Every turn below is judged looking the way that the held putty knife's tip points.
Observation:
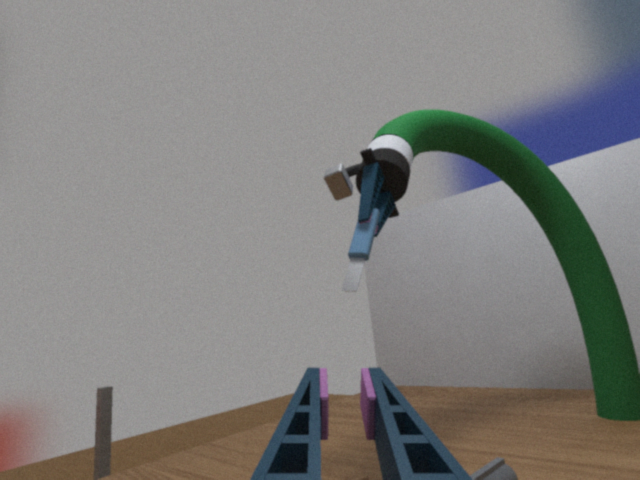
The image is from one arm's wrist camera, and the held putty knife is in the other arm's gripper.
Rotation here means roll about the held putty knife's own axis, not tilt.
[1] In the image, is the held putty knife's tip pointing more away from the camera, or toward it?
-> Toward
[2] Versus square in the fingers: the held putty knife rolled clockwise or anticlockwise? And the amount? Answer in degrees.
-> 14.2° anticlockwise
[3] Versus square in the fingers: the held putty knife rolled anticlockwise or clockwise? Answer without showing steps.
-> Anticlockwise
